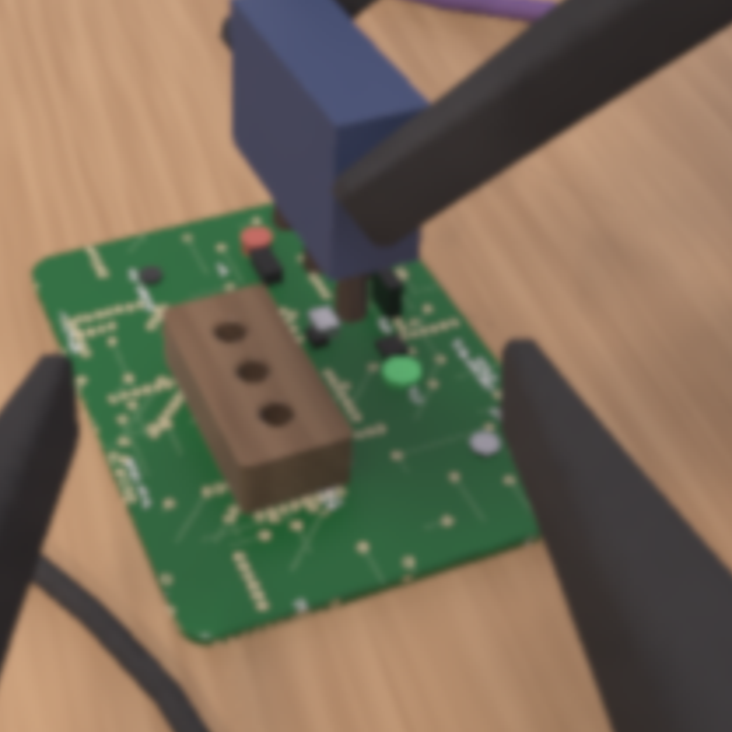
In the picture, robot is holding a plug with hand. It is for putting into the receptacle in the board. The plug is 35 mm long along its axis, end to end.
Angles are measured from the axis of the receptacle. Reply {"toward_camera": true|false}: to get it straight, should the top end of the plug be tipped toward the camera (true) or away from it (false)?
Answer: {"toward_camera": true}
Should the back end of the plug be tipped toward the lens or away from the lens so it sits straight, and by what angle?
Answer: Toward the lens, 2°
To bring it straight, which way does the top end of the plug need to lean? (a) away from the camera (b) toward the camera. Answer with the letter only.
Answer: b
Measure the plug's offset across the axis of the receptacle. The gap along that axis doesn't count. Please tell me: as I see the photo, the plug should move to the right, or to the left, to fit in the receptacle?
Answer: To the left
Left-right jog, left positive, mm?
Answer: 10.8 mm
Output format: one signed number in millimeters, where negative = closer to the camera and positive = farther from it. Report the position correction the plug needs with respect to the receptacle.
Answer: 26.2
